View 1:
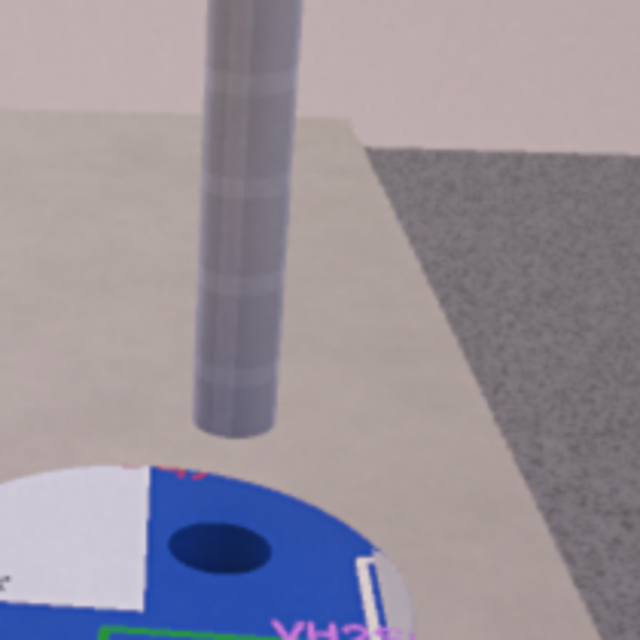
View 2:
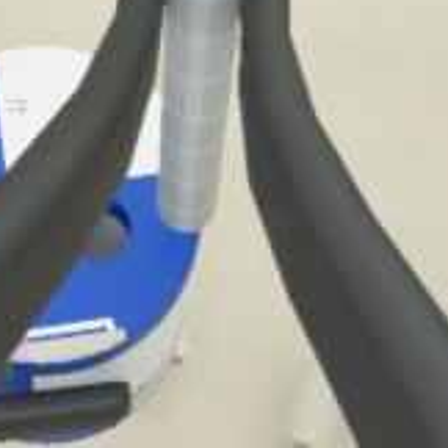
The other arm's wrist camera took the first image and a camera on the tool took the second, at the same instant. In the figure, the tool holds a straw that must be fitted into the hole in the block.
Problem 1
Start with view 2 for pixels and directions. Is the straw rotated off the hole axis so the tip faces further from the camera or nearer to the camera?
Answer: Nearer
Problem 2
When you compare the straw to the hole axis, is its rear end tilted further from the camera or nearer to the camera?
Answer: Further
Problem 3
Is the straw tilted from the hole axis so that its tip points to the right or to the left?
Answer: Right
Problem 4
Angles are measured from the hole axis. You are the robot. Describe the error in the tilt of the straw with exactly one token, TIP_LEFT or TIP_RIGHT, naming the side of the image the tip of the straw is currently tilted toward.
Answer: TIP_RIGHT
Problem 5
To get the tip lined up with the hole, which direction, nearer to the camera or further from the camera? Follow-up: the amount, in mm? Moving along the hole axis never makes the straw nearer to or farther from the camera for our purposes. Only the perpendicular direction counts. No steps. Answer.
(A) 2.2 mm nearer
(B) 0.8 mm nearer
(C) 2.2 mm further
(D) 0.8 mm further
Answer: A
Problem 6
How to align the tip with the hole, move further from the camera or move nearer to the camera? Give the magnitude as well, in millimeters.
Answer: Nearer, 2.2 mm
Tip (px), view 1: [233, 419]
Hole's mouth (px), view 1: [219, 547]
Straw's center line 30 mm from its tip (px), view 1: [250, 85]
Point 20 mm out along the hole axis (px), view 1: [239, 331]
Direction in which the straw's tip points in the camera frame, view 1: [0.04, 0.87, 0.49]
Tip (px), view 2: [186, 203]
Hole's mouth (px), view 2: [97, 228]
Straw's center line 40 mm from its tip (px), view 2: [199, 48]
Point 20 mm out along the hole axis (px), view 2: [99, 168]
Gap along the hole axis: 6.9 mm
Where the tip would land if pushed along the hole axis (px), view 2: [183, 223]
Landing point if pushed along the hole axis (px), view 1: [227, 487]
